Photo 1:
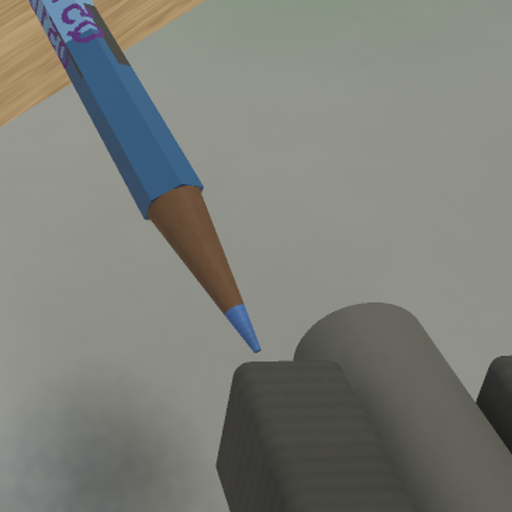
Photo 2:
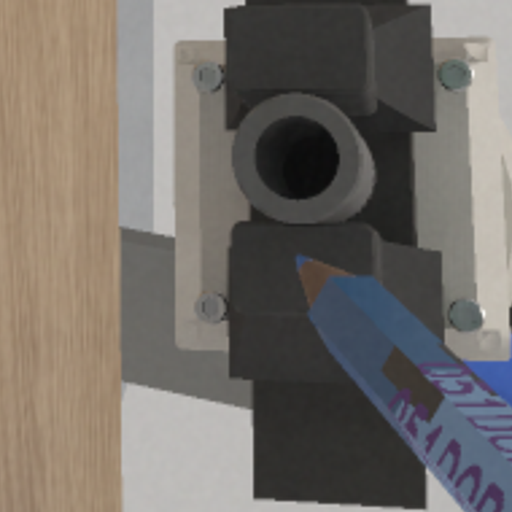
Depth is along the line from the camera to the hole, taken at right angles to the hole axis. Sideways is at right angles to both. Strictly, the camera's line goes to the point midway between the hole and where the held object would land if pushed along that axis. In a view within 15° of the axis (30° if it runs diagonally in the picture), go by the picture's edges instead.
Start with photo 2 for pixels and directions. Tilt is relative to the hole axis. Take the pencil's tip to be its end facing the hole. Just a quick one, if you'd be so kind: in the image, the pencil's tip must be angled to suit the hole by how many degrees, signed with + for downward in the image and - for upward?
+14°
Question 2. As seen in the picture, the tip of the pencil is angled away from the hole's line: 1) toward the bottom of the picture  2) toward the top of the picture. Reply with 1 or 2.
2
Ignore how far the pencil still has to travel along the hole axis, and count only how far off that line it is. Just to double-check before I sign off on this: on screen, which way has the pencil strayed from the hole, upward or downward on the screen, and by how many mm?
Downward, 10 mm
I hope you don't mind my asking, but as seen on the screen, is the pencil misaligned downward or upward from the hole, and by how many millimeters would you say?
Downward, 10 mm
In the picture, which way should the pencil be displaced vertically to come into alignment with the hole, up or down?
Up
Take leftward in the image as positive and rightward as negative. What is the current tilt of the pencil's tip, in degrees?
18°
